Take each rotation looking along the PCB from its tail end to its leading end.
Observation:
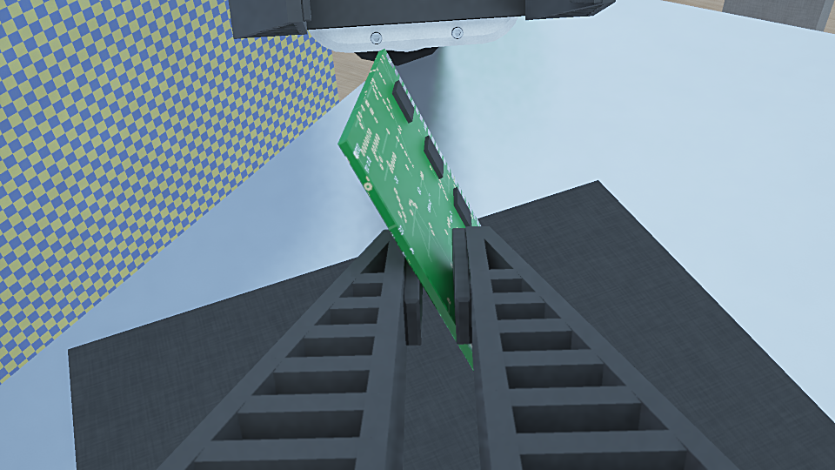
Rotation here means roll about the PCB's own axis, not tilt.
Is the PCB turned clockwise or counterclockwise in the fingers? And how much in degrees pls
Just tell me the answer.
Counterclockwise, 26 deg
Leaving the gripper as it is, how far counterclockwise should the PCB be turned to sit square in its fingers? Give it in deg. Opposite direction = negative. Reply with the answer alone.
-26
